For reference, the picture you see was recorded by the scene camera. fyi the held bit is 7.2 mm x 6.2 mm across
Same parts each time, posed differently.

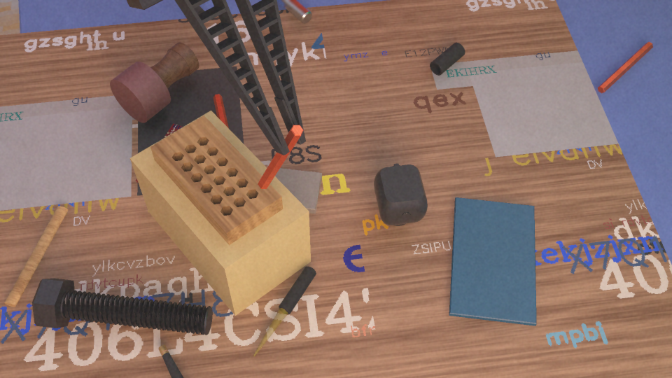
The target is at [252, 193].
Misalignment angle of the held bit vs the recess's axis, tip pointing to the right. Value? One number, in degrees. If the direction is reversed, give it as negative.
-16
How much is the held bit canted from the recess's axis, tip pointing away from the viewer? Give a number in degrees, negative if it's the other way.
14
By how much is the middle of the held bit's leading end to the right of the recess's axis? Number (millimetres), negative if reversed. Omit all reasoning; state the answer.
7.4
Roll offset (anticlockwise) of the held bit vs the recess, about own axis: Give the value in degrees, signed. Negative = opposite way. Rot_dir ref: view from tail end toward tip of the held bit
0
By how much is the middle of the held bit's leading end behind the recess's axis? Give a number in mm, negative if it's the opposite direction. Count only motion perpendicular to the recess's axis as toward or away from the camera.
-7.2
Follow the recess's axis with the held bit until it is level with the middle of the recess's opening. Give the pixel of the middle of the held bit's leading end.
[265, 201]

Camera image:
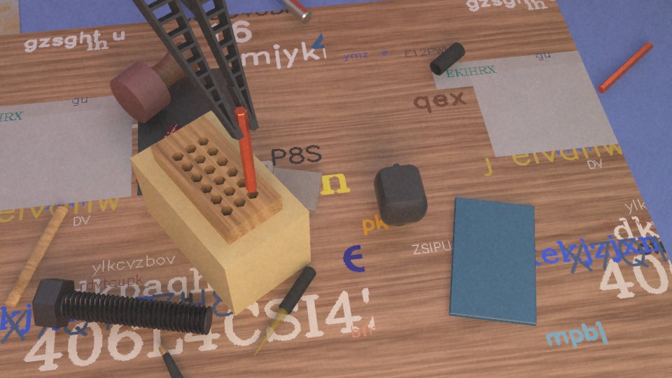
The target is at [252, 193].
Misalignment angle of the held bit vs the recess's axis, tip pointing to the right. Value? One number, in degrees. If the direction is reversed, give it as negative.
0
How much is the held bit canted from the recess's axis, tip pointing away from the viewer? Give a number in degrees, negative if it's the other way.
0
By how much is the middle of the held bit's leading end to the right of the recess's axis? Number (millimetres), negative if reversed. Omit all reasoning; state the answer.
0.0
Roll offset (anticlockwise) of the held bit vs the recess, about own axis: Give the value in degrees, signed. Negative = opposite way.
0
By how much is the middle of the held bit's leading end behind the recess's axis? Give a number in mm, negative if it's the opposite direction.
0.0
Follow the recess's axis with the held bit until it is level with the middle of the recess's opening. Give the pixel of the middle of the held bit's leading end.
[252, 193]

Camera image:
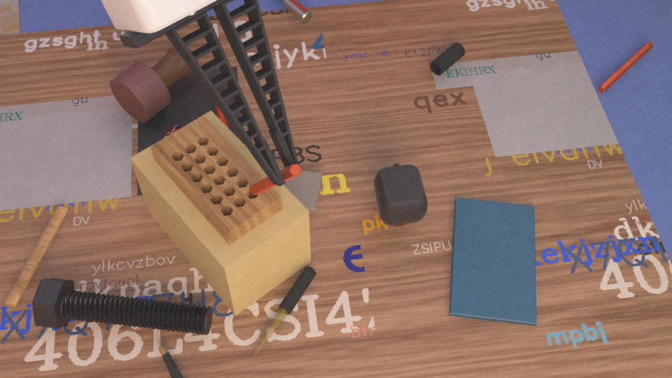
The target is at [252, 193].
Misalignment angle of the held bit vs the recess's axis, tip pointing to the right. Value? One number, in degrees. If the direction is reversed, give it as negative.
-18
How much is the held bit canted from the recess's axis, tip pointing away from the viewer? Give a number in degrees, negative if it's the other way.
29
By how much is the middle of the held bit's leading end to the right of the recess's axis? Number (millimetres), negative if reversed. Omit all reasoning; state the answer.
1.3
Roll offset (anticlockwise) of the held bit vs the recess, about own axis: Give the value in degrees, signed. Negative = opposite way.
4
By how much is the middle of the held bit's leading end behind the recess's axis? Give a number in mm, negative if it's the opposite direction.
-3.2
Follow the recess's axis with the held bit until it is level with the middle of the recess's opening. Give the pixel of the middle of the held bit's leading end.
[255, 197]

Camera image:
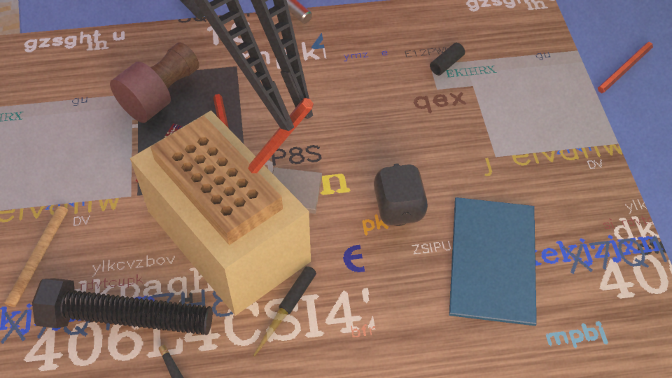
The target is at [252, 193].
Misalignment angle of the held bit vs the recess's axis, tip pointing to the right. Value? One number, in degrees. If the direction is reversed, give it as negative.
-26
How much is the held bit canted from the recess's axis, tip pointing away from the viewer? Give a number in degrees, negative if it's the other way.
10
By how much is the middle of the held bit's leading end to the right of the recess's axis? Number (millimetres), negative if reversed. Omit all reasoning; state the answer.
2.5
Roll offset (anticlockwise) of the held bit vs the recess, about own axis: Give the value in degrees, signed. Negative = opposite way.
6
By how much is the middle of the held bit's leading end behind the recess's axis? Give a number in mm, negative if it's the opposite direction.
-3.7
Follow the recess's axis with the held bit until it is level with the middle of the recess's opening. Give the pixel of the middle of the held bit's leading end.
[257, 198]
